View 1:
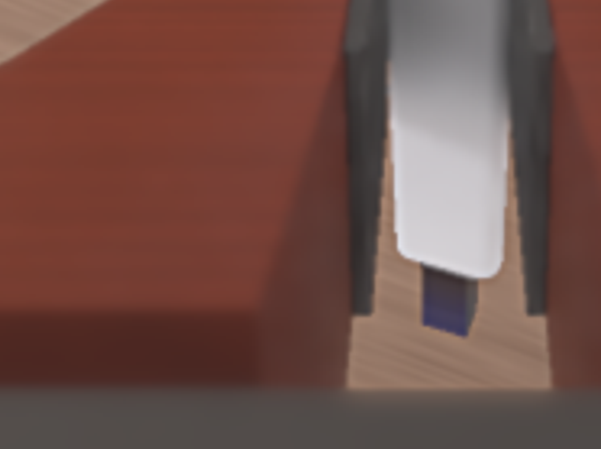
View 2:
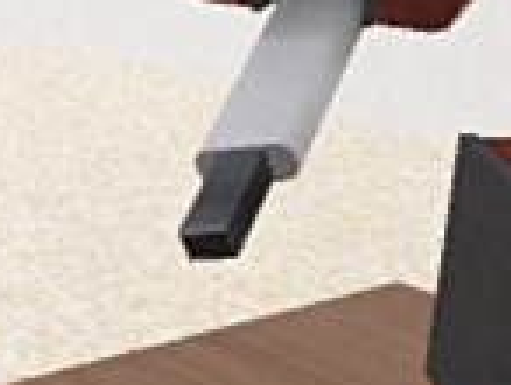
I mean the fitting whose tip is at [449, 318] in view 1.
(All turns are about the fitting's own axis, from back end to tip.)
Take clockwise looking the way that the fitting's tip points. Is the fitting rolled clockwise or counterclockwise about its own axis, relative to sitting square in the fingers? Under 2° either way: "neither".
Clockwise
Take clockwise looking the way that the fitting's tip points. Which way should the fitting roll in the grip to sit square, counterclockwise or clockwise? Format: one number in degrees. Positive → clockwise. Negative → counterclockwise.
-19
